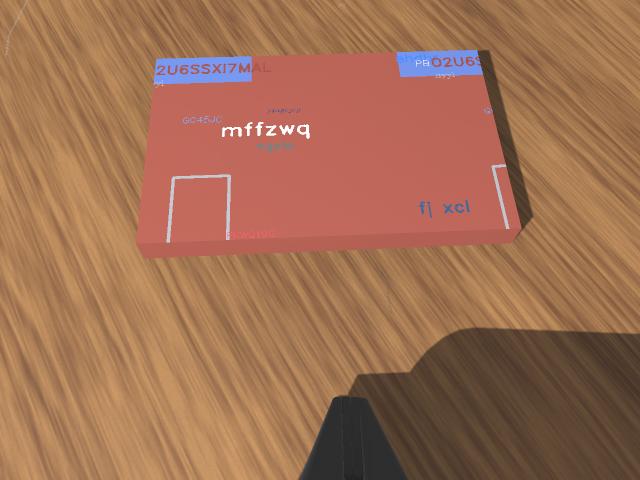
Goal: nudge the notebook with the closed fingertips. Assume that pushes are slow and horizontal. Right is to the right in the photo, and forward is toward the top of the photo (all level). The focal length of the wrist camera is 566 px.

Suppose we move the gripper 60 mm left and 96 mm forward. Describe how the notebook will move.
It slides, and turns clockwise by about 30° (seen from above).

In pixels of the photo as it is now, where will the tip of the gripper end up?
(183, 141)

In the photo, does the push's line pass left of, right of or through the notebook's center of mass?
Left of it

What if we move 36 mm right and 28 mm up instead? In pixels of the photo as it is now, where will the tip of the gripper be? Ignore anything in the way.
(499, 379)
